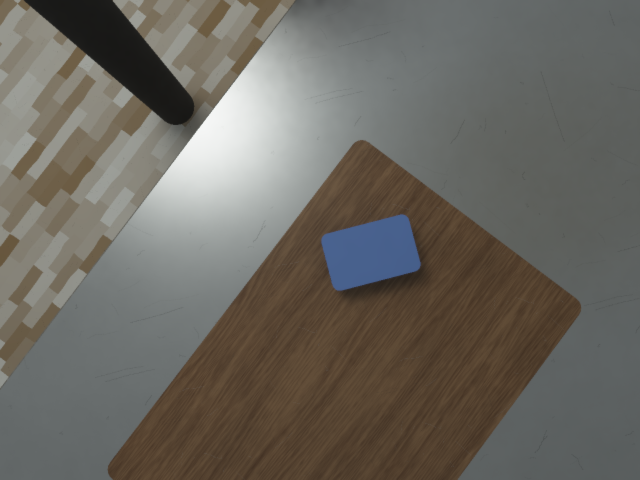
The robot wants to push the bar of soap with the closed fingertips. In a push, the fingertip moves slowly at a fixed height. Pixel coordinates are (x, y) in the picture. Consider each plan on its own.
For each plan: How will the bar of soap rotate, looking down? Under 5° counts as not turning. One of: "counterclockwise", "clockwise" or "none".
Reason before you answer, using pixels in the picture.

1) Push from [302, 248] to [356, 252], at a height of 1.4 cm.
Center of mass: [369, 252]
Looking along the push, its line passes 0.1 cm right of the center of mass.
That leaves almost no lever to turn it.
Answer: none

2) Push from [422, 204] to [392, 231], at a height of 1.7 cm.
Center of mass: [369, 252]
The line of the push goes through the center of mass.
That leaves almost no lever to turn it.
Answer: none
